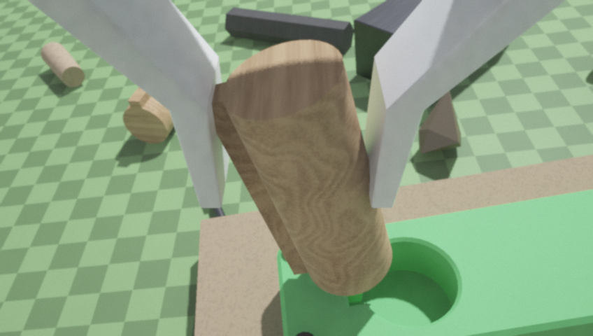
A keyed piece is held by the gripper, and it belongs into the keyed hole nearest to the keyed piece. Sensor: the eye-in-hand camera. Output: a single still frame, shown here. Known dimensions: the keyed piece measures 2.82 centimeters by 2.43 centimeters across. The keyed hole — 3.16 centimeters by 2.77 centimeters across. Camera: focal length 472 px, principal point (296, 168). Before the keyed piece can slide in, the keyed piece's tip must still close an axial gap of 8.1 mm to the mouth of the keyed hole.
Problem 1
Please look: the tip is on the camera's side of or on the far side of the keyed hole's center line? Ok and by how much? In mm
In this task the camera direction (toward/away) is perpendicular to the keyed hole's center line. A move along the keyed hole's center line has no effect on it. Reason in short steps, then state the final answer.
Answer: Tip at (348, 256), keyed hole at (407, 279)
Gap along the axis ≈ 8.1 mm
Pushed straight in, it lands at (350, 272)
Its miss has a component of 5.3 px away from the camera
Scale that way ≈ 2.99 px/mm
Offset = 5.3 / 2.99 = 1.8 mm
Answer: Far side, 1.8 mm
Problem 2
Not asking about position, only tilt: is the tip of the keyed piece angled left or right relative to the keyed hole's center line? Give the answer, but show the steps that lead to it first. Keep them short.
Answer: Tip at (348, 256)
50 mm back along its center line: (299, 126)
If it were straight, that would be at (335, 118)
The difference has a component of 35.9 px left
At about 4.76 px/mm, that's 35.9 / 4.76 = 7.5 mm
Its upper end leans asin(7.5 / 50) = 9° that way, so its tip points right
Answer: Right
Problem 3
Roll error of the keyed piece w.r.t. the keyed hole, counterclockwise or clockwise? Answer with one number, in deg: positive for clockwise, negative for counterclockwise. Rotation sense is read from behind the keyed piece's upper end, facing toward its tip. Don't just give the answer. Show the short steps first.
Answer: Across its tip, its midline runs from (300, 264) to (398, 248)
Matched to the keyed hole, that would run from (300, 268) to (397, 243)
So it's rolled about 6° clockwise
Answer: 6
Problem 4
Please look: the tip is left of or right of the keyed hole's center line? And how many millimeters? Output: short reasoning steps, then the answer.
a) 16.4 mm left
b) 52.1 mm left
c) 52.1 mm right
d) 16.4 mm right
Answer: Tip at (348, 256), keyed hole at (407, 279)
Gap along the axis ≈ 8.1 mm
Pushed straight in, it lands at (350, 272)
Its miss has a component of 57.4 px left
Scale that way ≈ 3.5 px/mm
Offset = 57.4 / 3.5 = 16.4 mm
Answer: a
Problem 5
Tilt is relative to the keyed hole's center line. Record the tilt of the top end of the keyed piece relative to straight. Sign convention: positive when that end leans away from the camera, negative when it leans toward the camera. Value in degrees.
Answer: -2°
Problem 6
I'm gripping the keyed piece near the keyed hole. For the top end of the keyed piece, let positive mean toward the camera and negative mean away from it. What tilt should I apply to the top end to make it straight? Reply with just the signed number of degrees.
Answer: -2
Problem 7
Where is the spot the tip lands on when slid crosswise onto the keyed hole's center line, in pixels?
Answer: (408, 262)
